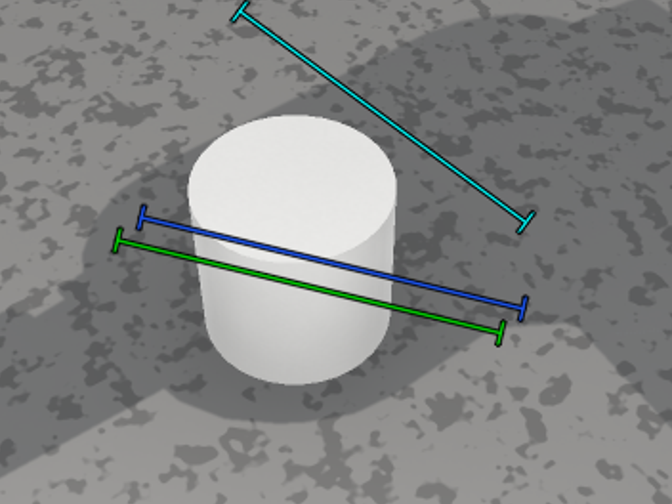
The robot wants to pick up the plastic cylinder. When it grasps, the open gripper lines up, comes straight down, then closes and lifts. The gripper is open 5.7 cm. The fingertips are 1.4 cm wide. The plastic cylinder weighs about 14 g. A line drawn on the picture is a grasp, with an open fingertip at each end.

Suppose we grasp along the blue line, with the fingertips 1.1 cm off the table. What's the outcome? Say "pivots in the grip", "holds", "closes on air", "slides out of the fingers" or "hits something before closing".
holds
